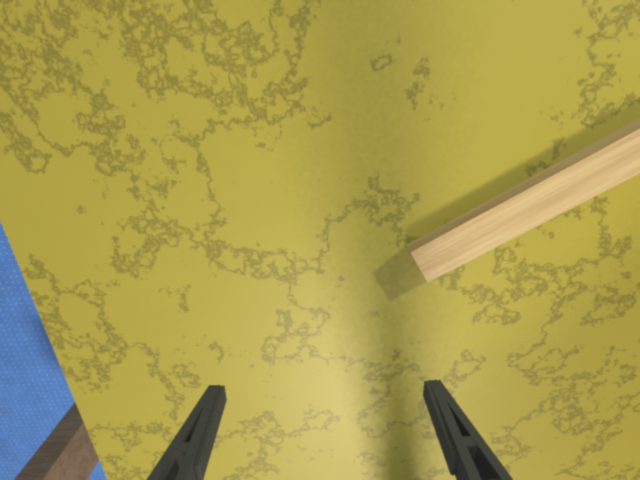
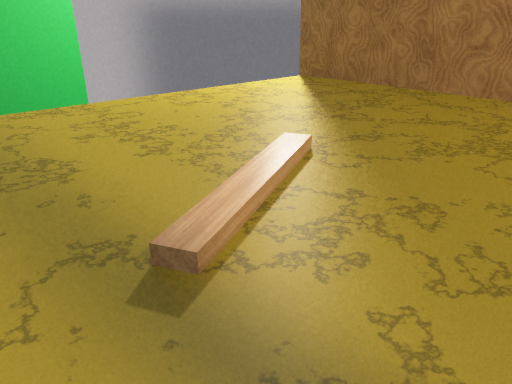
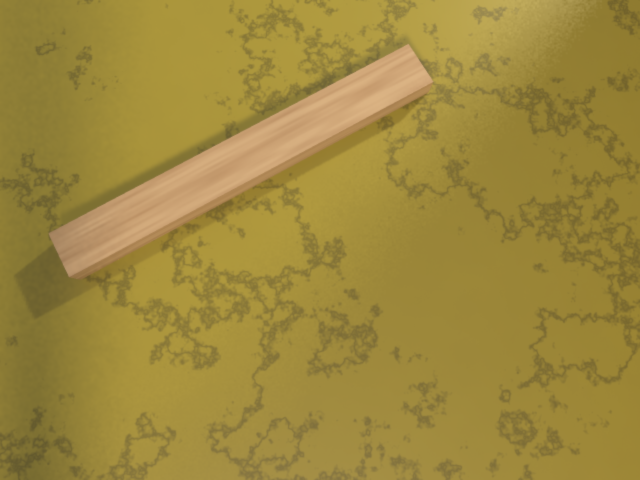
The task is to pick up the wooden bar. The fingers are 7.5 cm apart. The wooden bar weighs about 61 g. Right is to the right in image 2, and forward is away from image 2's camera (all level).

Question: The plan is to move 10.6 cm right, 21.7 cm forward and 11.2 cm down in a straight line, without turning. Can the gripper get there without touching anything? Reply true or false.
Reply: true
